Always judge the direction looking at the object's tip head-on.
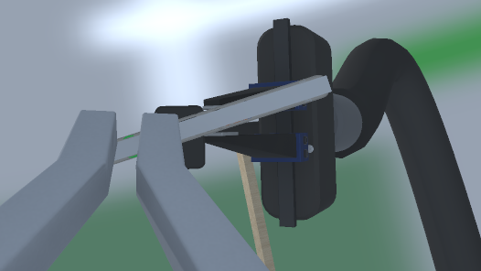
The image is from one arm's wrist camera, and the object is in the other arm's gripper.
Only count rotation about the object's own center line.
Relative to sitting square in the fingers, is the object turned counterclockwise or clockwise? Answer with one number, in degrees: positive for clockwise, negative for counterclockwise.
-16
